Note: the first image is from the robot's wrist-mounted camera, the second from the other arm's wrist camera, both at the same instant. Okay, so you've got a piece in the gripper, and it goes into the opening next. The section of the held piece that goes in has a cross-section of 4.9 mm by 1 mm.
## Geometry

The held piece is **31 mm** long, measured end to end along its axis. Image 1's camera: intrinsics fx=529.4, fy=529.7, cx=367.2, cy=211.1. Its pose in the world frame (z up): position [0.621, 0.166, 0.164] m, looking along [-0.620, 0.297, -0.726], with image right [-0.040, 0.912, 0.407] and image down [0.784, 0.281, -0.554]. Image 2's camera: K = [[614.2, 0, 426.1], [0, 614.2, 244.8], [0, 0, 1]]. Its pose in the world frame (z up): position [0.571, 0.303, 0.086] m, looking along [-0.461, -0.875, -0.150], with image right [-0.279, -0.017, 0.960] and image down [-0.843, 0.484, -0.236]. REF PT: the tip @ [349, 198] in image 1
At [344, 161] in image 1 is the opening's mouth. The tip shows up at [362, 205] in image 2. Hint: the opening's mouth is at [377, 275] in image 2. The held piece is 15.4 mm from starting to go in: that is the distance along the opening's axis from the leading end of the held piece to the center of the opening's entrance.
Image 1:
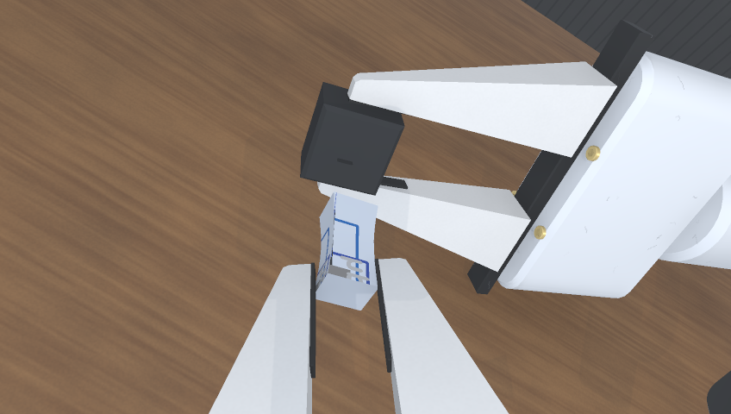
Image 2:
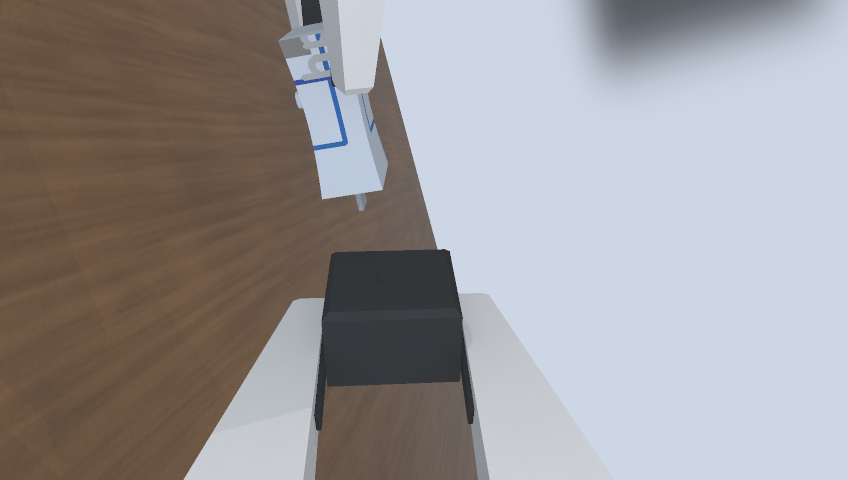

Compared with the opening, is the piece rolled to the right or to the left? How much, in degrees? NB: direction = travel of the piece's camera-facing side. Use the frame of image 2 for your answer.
5° left

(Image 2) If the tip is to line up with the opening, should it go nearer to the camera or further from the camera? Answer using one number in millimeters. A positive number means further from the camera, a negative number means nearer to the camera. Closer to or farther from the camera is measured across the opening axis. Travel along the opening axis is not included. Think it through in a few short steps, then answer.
Image 2: tip at [362, 205], opening at [377, 275]
Image 1: tip at [349, 198], opening at [344, 161]
Let g be the gap along the axis, d the offset away from image 2's camera, and s the offset to the right in image 2
s ≈ -2.0 mm
In image 2 it looks 12.6 mm out along the axis: 0.85 g + 0.53 d + 0.01 s = 12.6
In image 1 it looks 0.3 mm across the axis (right is positive): -0.94 d + 0.34 s = 0.3
Solving: g = 15.5 mm, d = -1.0 mm
=> 1.0

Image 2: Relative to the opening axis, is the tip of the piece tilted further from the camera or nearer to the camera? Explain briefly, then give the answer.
If it were straight, the piece would be seen about 65° from end-on
It's seen about 67° from end-on
Its rear end leans 67 - 65 = 2° further from the camera, so its tip points nearer to the camera
=> Nearer

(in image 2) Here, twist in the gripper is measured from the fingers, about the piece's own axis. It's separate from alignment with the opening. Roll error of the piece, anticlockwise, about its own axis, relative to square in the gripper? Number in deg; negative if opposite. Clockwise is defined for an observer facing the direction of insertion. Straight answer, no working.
-25

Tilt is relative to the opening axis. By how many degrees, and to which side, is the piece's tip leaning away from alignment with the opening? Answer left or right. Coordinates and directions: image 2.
10 degrees, right

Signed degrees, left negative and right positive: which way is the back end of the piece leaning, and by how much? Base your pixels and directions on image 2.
-10°

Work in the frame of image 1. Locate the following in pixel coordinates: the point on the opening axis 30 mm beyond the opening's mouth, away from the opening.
[350, 225]

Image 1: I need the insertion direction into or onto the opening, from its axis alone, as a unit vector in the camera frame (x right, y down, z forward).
[-0.08, -0.59, 0.80]

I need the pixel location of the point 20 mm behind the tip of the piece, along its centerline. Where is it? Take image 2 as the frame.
[336, 96]

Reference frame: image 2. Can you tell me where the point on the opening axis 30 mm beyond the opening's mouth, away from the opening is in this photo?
[371, 124]

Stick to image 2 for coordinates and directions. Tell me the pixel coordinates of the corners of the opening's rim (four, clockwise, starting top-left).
[374, 268], [380, 268], [380, 282], [373, 282]

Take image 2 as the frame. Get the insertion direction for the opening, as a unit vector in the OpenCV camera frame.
[-0.01, 0.88, 0.48]

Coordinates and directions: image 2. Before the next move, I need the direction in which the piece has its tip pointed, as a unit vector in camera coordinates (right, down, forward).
[0.17, 0.87, 0.47]

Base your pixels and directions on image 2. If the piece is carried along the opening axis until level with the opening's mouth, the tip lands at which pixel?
[366, 278]

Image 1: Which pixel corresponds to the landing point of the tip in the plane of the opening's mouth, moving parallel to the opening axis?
[346, 168]
